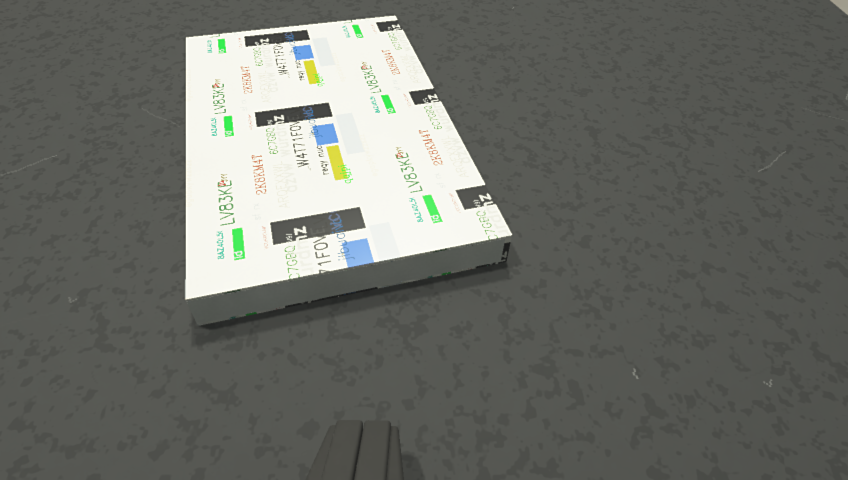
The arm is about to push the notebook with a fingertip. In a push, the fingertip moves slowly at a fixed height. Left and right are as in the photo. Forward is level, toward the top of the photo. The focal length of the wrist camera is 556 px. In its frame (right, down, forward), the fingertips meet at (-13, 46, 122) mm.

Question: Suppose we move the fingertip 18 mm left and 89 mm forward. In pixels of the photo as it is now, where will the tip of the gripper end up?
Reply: (326, 180)

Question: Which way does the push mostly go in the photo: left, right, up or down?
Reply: up

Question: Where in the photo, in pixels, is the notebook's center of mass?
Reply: (321, 132)

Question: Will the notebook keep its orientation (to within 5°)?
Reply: Yes.
